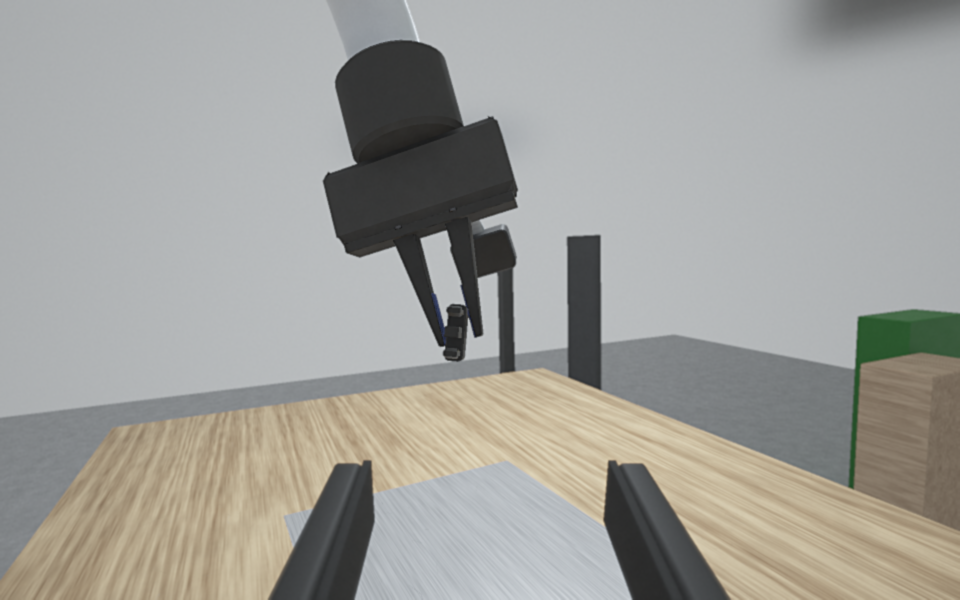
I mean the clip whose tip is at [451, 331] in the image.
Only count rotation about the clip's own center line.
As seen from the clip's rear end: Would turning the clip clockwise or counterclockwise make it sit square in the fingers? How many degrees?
20° clockwise
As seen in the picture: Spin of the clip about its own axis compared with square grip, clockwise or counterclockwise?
Clockwise
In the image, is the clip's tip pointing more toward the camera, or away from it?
Toward
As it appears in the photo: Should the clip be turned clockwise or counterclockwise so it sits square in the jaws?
Counterclockwise
